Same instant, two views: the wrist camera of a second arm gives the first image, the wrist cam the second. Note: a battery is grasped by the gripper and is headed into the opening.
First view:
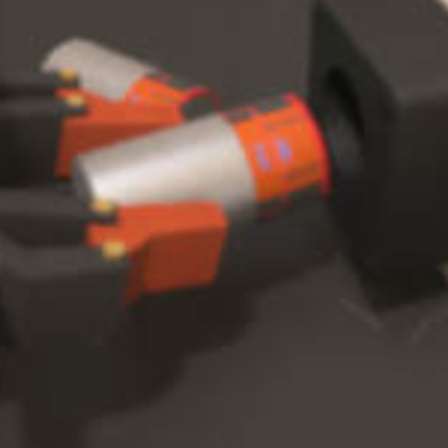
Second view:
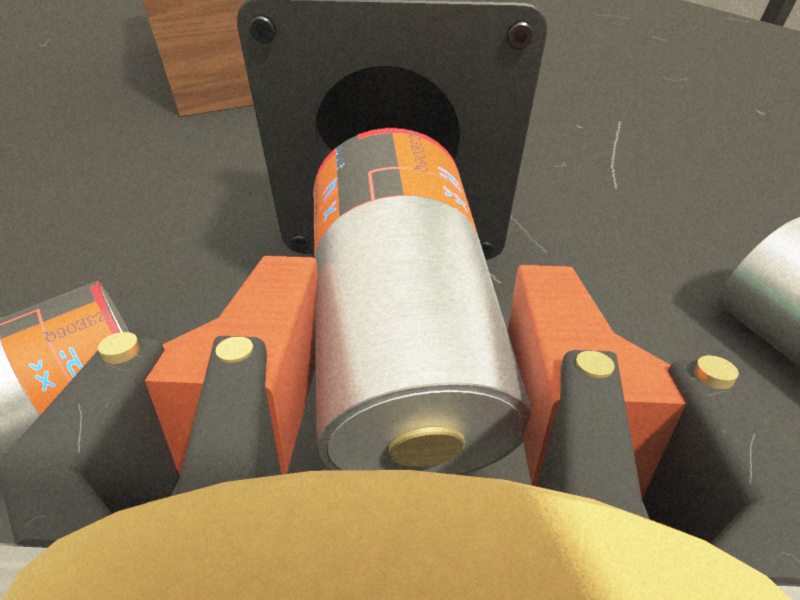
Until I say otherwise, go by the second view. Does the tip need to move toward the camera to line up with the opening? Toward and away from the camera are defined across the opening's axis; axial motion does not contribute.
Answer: Yes

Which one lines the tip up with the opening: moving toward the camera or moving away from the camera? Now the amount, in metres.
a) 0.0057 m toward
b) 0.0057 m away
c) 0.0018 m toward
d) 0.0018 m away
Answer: a

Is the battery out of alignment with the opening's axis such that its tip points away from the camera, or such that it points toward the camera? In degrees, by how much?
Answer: Toward, 1.2°

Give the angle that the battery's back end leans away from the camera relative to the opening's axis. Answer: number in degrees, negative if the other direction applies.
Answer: 1.2

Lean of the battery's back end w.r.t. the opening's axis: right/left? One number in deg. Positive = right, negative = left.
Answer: 9.4

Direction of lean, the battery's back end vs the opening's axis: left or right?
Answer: Right
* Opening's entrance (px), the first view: (342, 122)
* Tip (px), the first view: (300, 148)
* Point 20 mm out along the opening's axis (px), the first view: (277, 134)
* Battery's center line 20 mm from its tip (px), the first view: (237, 169)
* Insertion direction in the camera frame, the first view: [0.91, -0.14, 0.40]
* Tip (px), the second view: (387, 193)
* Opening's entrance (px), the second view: (387, 139)
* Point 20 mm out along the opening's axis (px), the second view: (381, 189)
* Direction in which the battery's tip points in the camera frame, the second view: [-0.11, -0.76, 0.64]
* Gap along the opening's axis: 0.0132 m
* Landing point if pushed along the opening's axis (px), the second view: (390, 161)
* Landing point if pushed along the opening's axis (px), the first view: (342, 140)

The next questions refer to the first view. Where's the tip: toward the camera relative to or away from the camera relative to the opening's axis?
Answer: Away
